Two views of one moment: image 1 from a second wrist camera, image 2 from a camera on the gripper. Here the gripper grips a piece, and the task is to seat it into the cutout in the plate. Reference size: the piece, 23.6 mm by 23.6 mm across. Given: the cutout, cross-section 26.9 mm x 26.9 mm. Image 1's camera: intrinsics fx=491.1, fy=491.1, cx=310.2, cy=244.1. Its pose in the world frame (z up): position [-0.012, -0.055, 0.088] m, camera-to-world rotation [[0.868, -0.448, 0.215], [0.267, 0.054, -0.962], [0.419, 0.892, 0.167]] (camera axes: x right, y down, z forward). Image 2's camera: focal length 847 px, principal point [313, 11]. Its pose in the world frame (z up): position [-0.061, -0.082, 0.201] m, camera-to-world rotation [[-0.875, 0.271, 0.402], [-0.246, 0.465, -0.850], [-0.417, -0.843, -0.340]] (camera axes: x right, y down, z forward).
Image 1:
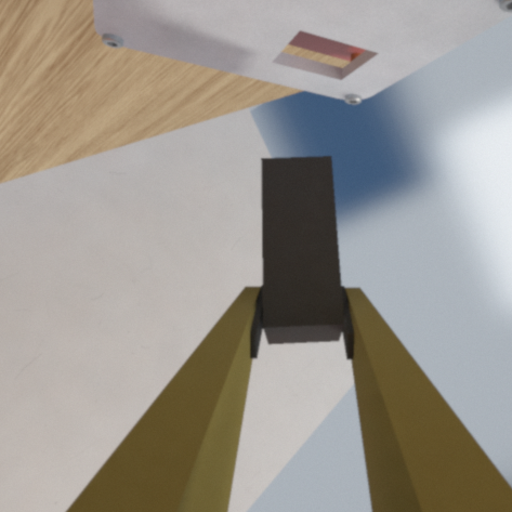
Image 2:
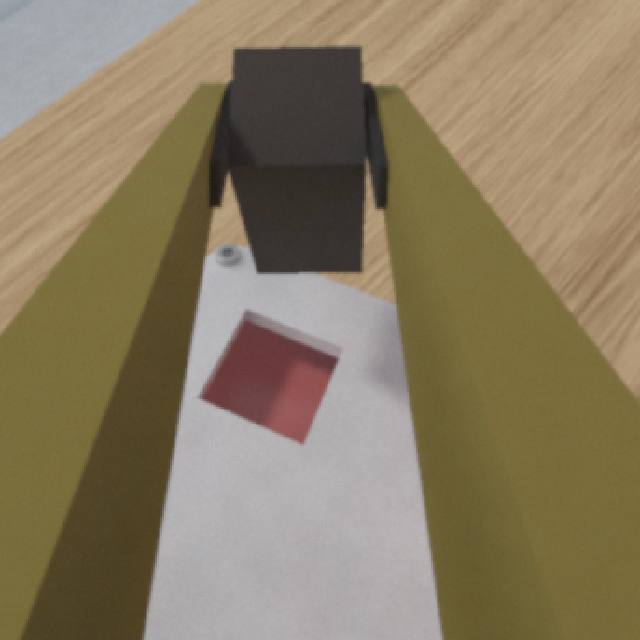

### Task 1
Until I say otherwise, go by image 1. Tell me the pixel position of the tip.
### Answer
[296, 175]
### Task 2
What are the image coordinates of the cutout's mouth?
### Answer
[322, 58]
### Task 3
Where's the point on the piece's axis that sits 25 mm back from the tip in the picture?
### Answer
[299, 239]
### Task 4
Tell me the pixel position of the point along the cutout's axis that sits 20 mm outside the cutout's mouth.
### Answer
[317, 117]
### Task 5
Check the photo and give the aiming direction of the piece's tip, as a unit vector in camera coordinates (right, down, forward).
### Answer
[-0.05, -0.92, 0.39]
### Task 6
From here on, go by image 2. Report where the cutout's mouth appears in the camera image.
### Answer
[272, 372]
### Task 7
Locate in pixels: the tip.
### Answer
[309, 222]
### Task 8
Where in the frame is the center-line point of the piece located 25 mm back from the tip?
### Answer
[305, 178]
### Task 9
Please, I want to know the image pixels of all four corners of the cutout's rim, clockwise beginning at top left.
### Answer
[246, 308], [343, 348], [303, 445], [197, 398]
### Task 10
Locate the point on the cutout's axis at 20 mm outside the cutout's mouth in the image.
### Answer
[279, 321]
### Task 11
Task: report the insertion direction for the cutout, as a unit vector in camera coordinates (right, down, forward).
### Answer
[-0.10, 0.82, 0.56]
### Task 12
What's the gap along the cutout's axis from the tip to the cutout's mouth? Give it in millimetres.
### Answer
37 mm
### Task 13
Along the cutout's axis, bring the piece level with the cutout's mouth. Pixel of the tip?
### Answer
[295, 320]
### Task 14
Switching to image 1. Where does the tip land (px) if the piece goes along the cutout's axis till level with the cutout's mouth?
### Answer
[306, 73]
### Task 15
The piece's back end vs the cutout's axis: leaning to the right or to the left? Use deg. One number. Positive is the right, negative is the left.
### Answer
+7
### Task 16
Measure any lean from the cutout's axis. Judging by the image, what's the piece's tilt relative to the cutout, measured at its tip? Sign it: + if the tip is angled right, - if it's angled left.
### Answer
-7°
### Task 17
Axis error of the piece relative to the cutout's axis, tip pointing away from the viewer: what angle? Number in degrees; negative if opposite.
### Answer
+21
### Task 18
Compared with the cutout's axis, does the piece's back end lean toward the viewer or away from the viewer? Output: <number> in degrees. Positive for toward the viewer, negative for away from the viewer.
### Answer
+21
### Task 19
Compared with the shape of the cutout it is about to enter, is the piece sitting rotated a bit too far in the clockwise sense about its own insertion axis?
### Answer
No
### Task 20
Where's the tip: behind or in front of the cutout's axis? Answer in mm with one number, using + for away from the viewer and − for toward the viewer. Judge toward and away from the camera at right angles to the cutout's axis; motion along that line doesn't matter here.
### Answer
+15
